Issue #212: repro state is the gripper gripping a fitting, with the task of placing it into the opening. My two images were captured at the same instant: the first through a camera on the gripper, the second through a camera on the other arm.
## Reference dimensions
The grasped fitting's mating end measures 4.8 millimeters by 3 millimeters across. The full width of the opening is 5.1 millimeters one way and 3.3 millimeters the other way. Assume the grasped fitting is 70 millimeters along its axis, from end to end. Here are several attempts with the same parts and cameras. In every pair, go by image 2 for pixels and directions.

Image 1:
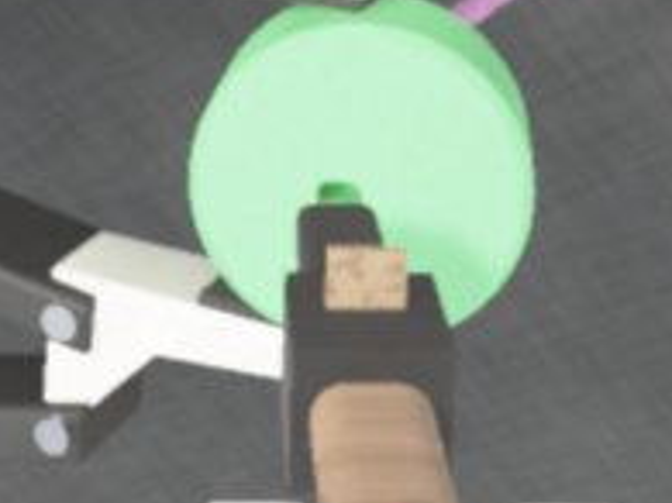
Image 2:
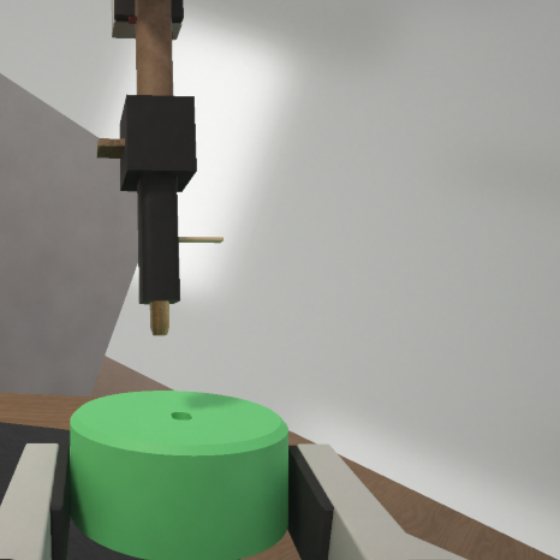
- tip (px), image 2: (160,335)

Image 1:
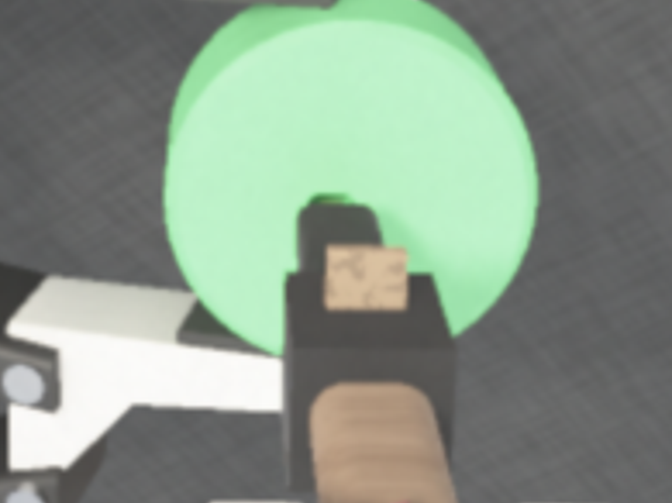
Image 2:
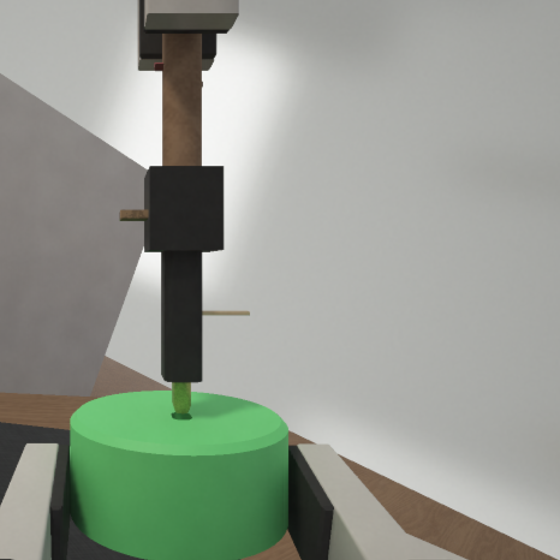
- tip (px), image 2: (181,411)
